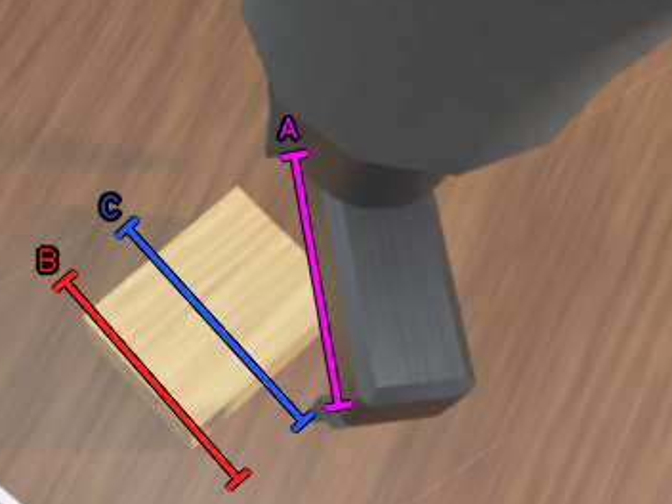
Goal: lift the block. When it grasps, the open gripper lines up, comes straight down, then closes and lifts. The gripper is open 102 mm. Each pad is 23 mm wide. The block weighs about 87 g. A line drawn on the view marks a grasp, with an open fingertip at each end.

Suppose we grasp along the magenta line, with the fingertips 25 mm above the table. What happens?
It slips out as the fingers close.
